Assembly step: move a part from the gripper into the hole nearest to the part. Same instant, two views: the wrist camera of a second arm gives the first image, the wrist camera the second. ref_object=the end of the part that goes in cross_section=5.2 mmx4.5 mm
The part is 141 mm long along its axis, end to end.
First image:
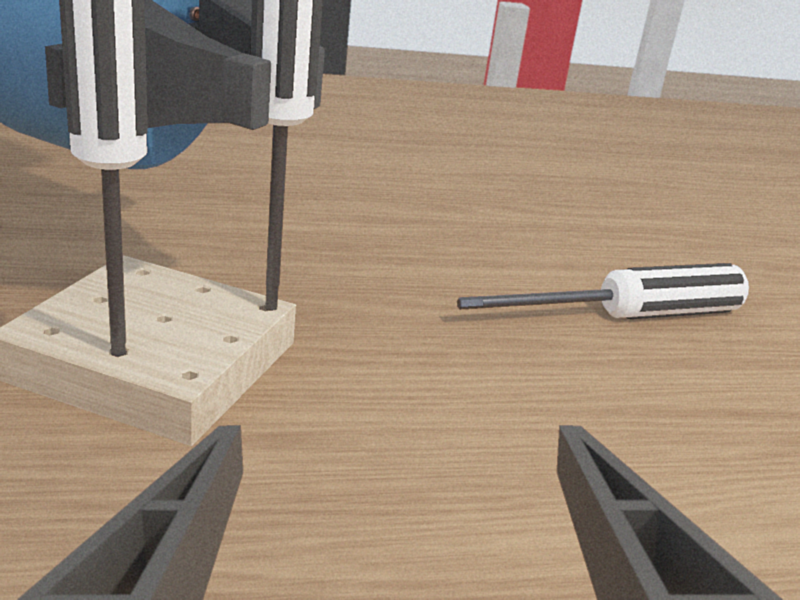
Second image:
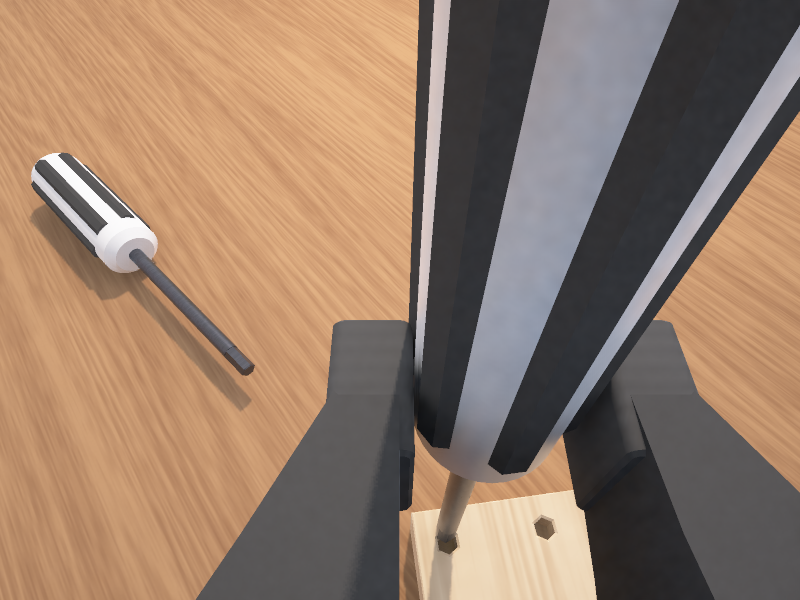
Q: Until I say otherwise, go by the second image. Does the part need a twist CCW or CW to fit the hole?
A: It needs an 8° twist CCW.

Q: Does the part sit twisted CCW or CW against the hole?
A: It sits twisted 8° CW.

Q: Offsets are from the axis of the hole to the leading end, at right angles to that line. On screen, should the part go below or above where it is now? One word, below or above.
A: below

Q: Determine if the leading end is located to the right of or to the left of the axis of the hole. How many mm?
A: 0.5 mm left
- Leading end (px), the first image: [271, 308]
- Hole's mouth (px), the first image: [265, 307]
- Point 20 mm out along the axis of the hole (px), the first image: [267, 259]
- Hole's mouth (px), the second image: [447, 542]
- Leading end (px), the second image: [445, 532]
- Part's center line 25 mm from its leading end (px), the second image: [453, 506]
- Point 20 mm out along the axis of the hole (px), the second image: [454, 523]
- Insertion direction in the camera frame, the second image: [-0.01, 0.59, 0.80]
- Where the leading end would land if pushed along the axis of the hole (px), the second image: [445, 532]
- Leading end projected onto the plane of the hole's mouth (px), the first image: [271, 308]

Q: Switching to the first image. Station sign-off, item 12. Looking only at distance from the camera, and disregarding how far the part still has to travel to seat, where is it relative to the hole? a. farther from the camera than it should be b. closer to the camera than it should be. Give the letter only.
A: b

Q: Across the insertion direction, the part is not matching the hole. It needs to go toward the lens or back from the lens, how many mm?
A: Back from the lens, 0.9 mm.
